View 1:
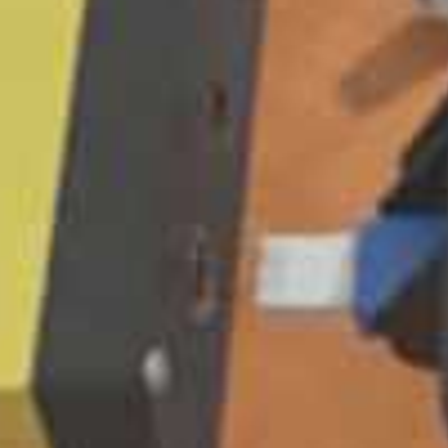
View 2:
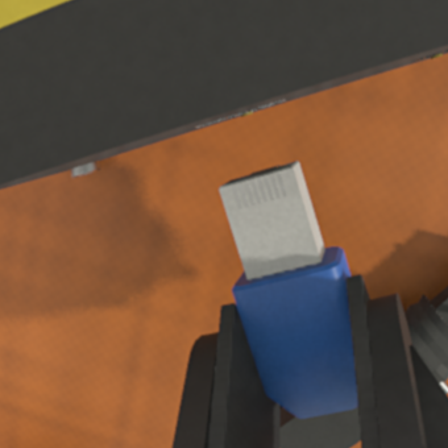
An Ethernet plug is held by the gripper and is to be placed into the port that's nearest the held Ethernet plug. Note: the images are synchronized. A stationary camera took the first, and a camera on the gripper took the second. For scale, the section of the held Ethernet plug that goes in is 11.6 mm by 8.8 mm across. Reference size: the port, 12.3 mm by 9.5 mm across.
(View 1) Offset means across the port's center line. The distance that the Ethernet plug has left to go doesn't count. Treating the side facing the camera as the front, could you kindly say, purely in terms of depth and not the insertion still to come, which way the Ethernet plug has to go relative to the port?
Toward the front

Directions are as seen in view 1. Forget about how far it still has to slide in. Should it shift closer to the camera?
Yes

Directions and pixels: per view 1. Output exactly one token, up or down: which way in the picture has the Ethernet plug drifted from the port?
down
